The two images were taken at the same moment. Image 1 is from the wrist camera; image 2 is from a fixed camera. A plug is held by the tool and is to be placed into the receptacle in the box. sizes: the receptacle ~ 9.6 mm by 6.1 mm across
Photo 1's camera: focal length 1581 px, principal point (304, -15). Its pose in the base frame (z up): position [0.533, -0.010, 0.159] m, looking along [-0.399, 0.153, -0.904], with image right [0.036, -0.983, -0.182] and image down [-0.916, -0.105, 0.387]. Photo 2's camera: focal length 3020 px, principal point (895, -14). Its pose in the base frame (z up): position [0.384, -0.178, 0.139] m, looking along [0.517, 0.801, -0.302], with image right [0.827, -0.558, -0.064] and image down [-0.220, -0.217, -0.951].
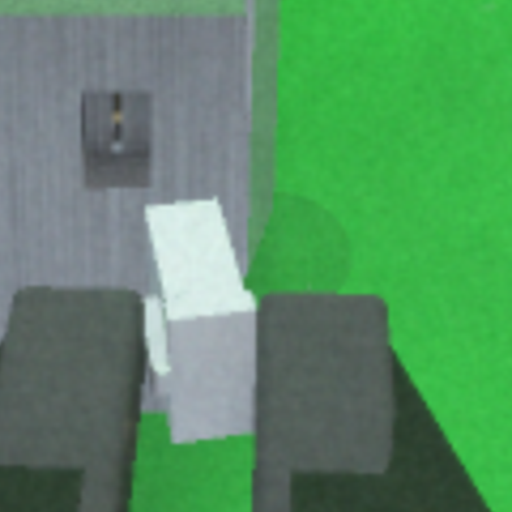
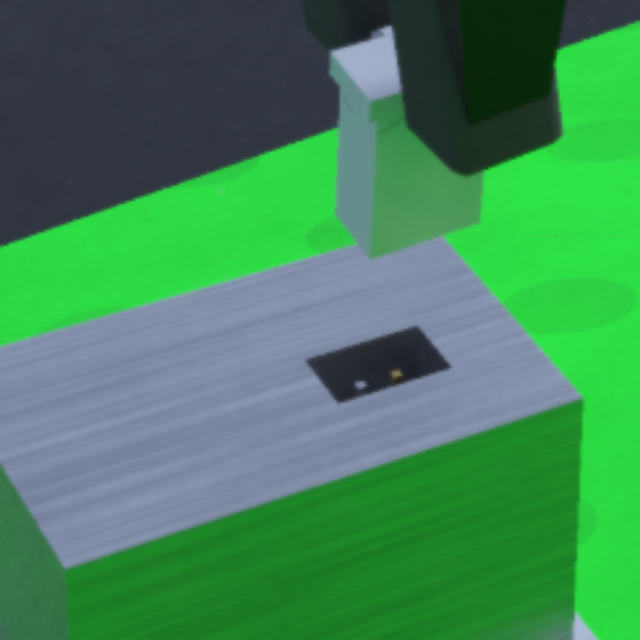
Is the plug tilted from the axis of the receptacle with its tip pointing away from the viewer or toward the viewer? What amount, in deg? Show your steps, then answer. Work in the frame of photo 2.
If it were straight, the plug would be seen about 55° from end-on
It's seen about 48° from end-on
Its back end leans 55 - 48 = 7° toward the viewer, so its tip points away from the viewer
Answer: away, 7°
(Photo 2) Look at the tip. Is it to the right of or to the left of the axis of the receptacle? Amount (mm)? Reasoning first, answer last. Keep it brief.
Tip at (407, 221), receptacle at (378, 363)
Gap along the axis ≈ 16.9 mm
Pushed straight in, it lands at (406, 403)
Its miss has a component of 27.9 px to the right
Scale that way ≈ 13.2 px/mm
Offset = 27.9 / 13.2 = 2.1 mm
Answer: right, 2.1 mm
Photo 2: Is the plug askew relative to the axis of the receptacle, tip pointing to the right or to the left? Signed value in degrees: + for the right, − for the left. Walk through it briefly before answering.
Tip at (407, 221)
10 mm back along its center line: (414, 117)
If it were straight, that would be at (408, 107)
The difference has a component of 5.8 px to the right
At about 14.16 px/mm, that's 5.8 / 14.16 = 0.4 mm
Its back end leans asin(0.4 / 10) = 2° that way, so its tip points to the left
Answer: -2
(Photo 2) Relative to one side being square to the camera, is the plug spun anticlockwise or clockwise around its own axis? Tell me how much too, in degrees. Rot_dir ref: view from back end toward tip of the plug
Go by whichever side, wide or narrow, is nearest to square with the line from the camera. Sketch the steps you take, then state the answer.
Across its tip, its midline runs from (352, 239) to (461, 203)
Square to the camera, that would run from (345, 218) to (469, 224)
So it's rolled about 30° anticlockwise
Answer: anticlockwise, 30°
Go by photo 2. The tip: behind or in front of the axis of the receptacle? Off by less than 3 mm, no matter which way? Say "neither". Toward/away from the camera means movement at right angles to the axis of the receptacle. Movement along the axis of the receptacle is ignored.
in front
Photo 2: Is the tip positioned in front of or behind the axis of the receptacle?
in front
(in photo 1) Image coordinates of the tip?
(182, 250)
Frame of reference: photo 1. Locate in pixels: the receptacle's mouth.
(116, 140)
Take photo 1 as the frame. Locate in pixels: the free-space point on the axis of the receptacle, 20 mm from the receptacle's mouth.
(111, 271)
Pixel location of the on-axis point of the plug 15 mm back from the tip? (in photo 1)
(212, 372)
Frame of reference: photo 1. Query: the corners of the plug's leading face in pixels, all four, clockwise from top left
(144, 204), (216, 196), (218, 294), (149, 302)
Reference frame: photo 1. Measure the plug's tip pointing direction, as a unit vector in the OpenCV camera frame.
[-0.21, -0.41, 0.89]
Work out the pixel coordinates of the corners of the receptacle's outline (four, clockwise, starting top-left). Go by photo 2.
(304, 360), (417, 325), (452, 367), (338, 403)
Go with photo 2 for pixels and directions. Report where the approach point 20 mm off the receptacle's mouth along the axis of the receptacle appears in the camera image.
(378, 149)
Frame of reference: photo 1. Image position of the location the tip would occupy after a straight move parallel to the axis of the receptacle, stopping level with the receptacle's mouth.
(179, 142)
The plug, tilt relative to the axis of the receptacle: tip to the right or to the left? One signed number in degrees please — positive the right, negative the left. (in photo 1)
-7
